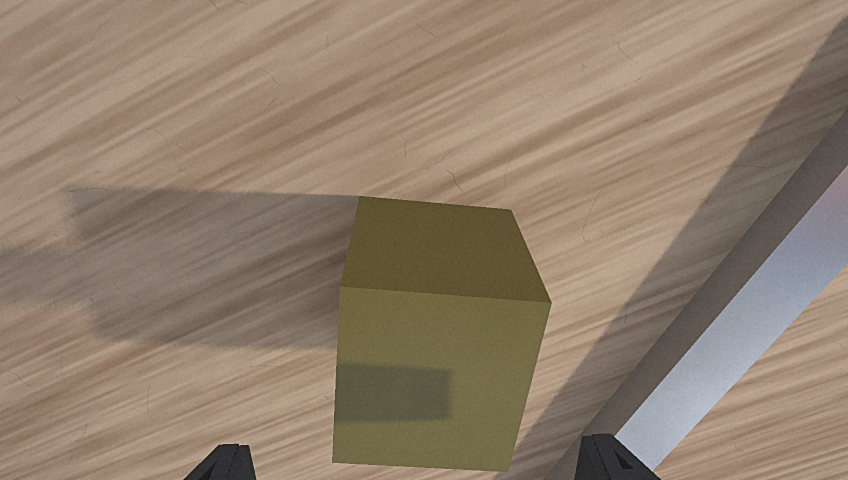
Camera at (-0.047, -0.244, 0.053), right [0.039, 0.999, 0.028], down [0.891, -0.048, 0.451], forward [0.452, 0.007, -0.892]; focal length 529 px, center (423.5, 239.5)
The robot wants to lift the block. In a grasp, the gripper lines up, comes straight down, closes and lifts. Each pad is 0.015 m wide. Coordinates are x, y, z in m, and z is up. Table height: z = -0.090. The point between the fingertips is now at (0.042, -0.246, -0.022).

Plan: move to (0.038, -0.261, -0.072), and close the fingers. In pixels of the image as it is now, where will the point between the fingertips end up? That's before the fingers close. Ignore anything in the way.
(362, 310)

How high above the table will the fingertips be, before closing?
0.018 m

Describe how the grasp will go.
A finger hits the block on the way in.

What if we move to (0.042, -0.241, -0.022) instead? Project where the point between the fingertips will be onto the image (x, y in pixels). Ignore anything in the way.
(441, 464)

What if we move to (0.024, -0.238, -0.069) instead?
(443, 268)

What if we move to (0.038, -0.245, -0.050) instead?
(419, 359)

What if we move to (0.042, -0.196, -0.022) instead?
(664, 453)

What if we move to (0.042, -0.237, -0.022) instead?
(461, 463)
